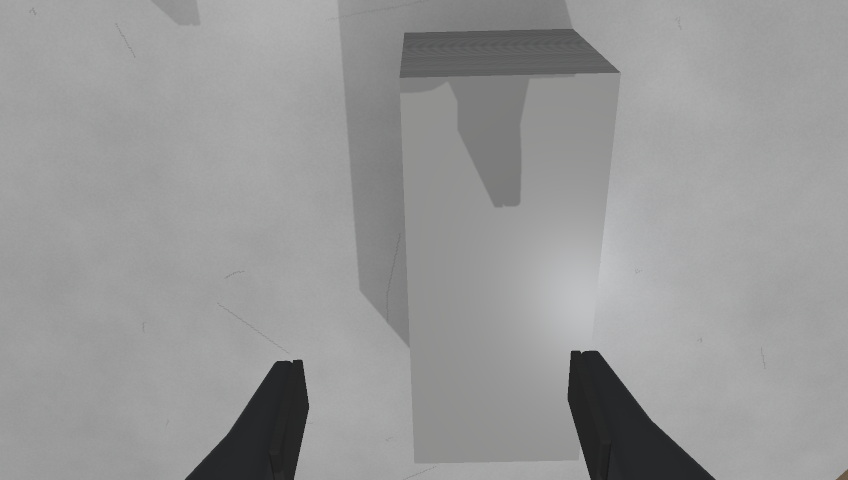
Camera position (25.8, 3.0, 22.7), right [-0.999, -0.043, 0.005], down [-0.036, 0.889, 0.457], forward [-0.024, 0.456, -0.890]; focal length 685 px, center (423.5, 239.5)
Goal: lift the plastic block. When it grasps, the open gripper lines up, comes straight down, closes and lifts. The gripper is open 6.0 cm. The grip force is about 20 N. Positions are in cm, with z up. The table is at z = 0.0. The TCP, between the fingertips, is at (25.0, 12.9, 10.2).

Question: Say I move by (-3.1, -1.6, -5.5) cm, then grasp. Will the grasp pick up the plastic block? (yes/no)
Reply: no
